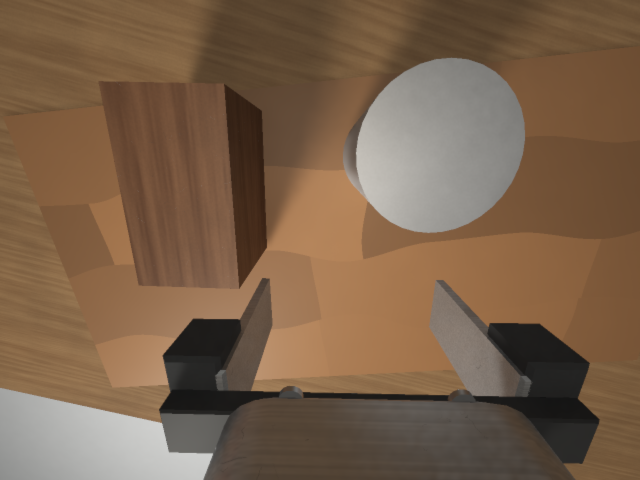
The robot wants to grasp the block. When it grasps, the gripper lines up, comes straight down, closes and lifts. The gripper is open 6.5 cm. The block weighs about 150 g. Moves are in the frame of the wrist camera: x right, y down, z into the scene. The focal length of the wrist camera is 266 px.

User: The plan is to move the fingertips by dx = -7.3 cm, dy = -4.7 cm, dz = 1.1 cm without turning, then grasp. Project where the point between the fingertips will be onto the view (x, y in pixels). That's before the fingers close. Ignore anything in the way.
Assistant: [184, 192]

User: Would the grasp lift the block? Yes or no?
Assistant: Yes

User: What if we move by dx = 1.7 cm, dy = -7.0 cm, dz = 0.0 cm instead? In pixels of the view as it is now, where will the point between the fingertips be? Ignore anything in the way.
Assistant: [391, 129]

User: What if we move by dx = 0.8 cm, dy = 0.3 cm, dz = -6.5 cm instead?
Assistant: [446, 414]

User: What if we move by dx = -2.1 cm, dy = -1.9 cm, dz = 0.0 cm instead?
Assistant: [300, 255]

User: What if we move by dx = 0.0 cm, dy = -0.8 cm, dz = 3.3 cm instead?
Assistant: [343, 272]

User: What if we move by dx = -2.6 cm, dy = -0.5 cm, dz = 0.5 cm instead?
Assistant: [289, 287]

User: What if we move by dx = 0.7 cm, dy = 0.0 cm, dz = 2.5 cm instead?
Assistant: [358, 290]
